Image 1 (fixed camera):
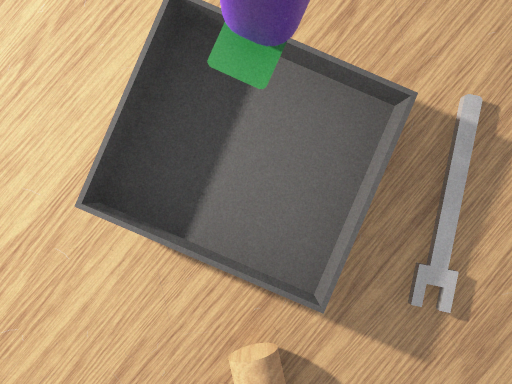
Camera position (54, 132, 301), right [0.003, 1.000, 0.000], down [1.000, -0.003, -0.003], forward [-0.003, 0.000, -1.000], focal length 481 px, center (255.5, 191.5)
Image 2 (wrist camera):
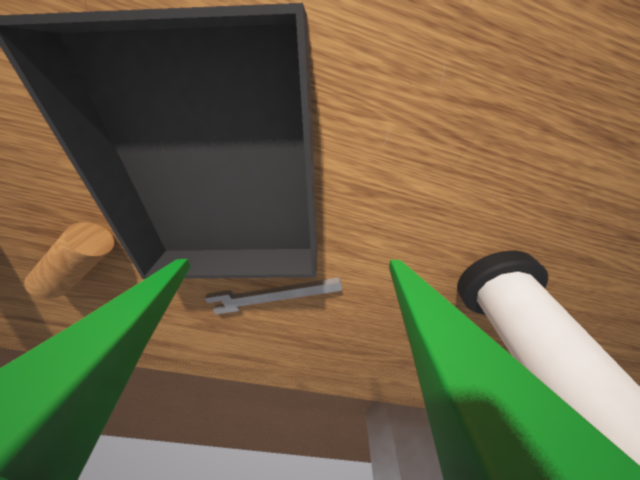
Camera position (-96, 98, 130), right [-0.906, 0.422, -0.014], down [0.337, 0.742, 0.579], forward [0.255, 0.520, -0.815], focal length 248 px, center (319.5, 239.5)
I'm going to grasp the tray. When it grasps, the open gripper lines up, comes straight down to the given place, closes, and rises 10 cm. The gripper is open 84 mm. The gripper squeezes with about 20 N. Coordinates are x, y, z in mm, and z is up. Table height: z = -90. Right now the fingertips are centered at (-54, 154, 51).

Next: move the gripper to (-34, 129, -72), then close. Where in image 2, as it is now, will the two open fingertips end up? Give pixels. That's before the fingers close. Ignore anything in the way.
(216, 147) and (322, 146)

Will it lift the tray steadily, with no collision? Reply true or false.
true

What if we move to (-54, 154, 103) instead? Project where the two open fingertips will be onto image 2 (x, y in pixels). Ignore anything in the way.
(99, 395) and (433, 399)

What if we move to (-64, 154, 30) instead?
(223, 228) and (398, 228)

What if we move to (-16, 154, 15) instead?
(165, 242) and (310, 243)

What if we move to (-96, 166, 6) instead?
(298, 201) and (451, 201)
